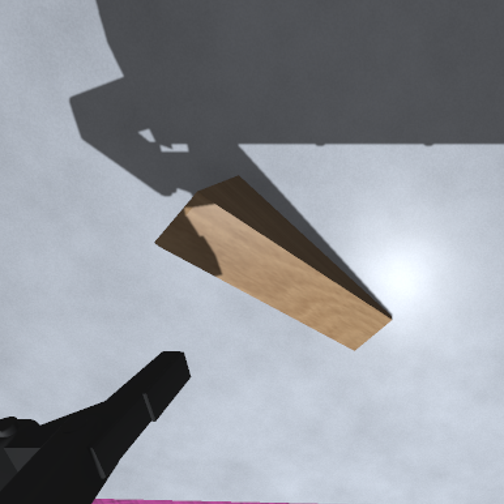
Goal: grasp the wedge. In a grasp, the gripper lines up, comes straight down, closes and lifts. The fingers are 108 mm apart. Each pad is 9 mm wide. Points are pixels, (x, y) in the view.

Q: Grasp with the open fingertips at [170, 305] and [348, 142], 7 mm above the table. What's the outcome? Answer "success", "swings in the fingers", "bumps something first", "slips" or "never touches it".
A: success
